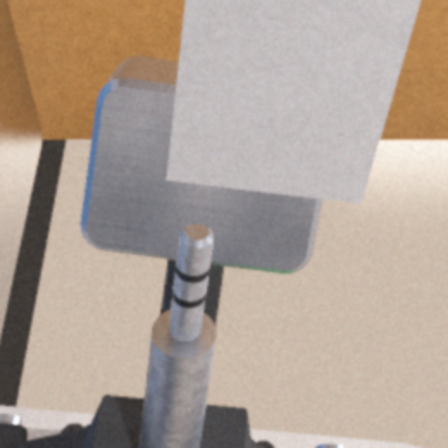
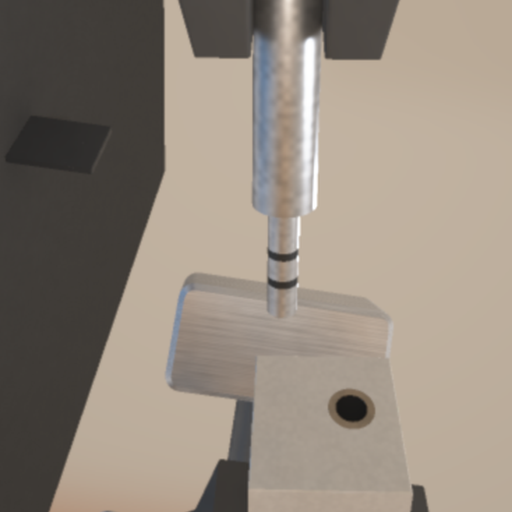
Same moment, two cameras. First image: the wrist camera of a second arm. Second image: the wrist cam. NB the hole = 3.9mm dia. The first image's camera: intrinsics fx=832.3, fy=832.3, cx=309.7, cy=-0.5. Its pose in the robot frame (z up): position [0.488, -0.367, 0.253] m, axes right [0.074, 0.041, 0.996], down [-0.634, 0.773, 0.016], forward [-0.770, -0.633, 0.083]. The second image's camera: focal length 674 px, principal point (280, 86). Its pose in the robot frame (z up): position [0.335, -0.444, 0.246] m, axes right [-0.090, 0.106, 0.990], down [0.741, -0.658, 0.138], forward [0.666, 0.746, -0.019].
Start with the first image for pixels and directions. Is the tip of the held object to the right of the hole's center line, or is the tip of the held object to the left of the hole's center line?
Left
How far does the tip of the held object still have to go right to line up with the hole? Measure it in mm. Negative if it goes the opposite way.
8.3
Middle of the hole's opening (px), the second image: (351, 408)
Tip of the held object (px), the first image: (197, 232)
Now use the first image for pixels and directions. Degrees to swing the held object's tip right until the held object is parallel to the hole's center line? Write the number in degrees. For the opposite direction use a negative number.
1.0
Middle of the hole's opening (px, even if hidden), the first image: (299, 135)
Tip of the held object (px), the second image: (281, 312)
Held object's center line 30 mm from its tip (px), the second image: (286, 63)
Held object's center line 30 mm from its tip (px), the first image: (171, 432)
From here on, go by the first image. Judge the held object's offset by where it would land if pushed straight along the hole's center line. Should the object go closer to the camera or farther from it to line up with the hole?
Farther
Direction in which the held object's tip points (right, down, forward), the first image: [0.16, -0.90, -0.41]
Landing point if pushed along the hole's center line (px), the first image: (209, 143)
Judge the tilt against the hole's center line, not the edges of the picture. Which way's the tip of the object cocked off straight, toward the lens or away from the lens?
Away
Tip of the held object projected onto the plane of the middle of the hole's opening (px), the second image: (281, 388)
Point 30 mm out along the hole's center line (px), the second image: (366, 200)
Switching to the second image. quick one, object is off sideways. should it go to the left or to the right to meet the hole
to the right
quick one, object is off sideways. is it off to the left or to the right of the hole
to the left
